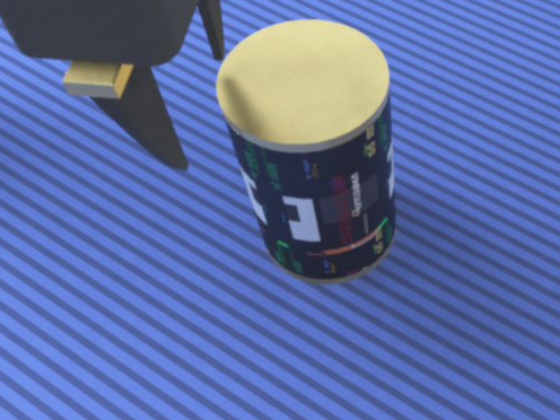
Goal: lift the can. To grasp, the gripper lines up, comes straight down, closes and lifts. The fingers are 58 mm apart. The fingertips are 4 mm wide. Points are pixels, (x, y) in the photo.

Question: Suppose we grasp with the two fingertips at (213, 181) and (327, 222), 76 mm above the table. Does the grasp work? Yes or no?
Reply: No
